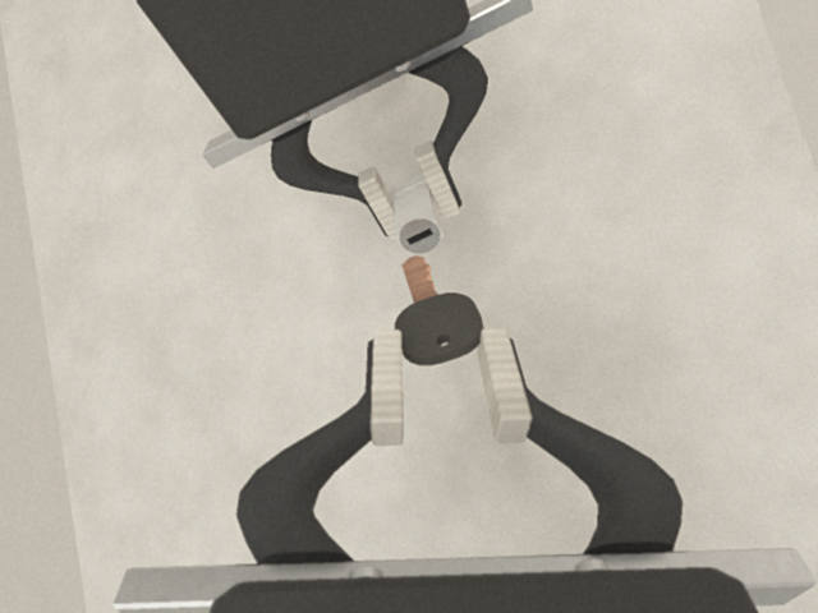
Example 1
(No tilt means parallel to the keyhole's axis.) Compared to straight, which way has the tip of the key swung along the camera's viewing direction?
Away from the camera
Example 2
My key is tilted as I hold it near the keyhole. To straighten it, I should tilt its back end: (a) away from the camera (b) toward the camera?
a
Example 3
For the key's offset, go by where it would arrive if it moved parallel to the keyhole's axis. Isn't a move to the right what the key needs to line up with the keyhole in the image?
Yes
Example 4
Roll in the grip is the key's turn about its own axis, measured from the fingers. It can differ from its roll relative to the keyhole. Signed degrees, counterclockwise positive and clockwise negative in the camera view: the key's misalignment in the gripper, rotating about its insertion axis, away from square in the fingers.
16°
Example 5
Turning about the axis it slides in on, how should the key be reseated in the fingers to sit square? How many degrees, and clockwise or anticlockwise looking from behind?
16 degrees clockwise
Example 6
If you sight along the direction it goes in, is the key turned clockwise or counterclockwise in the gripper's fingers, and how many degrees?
Counterclockwise, 16 degrees
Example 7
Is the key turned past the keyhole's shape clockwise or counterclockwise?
clockwise
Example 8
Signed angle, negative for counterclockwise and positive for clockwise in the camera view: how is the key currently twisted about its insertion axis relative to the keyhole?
13°
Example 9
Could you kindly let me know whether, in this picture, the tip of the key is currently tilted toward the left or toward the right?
The tip is tilted toward the left.
